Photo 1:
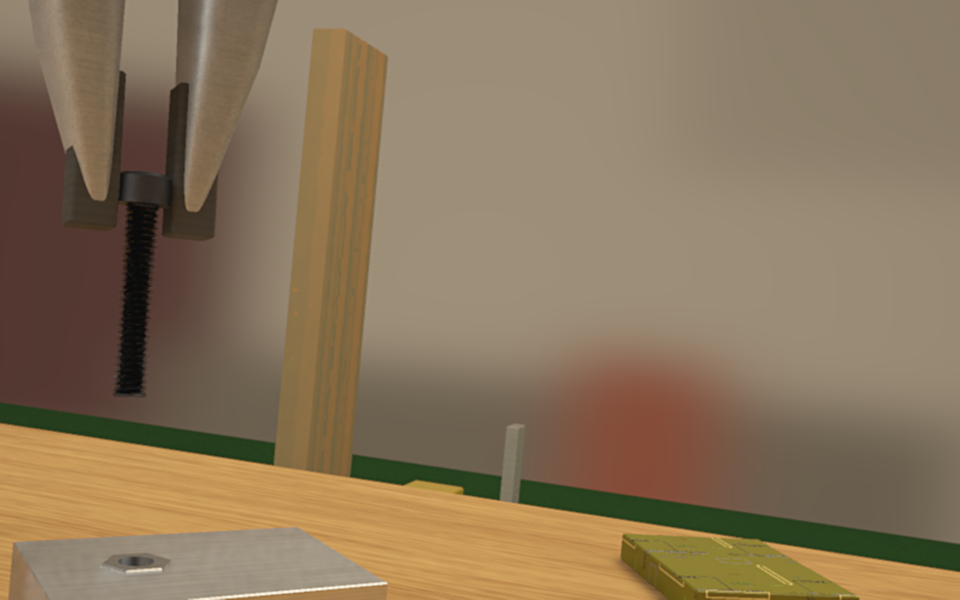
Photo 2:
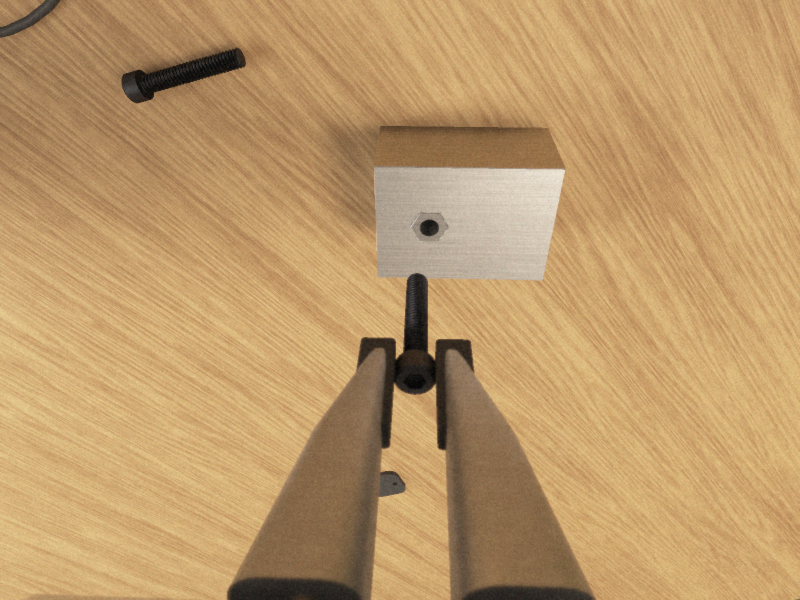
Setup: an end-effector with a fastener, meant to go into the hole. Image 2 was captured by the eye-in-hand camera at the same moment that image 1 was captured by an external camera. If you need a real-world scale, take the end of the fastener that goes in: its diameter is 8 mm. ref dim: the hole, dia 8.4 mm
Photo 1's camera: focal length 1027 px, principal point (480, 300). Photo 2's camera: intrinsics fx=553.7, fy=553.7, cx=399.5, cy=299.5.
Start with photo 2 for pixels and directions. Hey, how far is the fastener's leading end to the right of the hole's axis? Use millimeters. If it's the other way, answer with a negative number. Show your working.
Tip at (417, 281), hole at (429, 227)
Gap along the axis ≈ 39.0 mm
Pushed straight in, it lands at (418, 225)
Its miss has a component of 11.1 px to the left
Scale that way ≈ 2.36 px/mm
Offset = 11.1 / 2.36 = 4.7 mm
Answer: -4.7
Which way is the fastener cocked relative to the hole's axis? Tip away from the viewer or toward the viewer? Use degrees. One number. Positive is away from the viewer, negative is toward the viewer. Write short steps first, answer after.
If it were straight, the fastener would be seen about 38° from end-on
It's seen about 34° from end-on
Its tail end leans 38 - 34 = 4° toward the viewer, so its tip points away from the viewer
Answer: 4
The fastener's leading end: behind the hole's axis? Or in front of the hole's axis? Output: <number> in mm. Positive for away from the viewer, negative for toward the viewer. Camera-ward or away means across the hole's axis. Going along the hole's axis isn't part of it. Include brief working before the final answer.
Photo 2: tip at (417, 281), hole at (429, 227)
Photo 1: tip at (129, 396), hole at (136, 561)
Let g be the gap along the axis, d the offset away from photo 2's camera, and s the offset to the right in photo 2
s ≈ -4.7 mm
In photo 2 it looks 19.5 mm out along the axis: 0.53 g + 0.85 d + 0.02 s = 19.5
In photo 1 it looks 37.5 mm out along the axis: 0.96 g - 0.26 d + 0.08 s = 37.5
Solving: g = 39.1 mm, d = -1.3 mm
Answer: -1.3
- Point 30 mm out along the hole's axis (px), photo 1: (147, 435)
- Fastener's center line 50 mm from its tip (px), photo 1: (143, 185)
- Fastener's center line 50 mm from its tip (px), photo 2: (415, 375)
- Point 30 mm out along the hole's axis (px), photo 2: (429, 269)
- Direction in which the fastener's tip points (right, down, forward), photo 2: [0.04, -0.59, 0.81]
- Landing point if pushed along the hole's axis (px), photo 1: (114, 561)
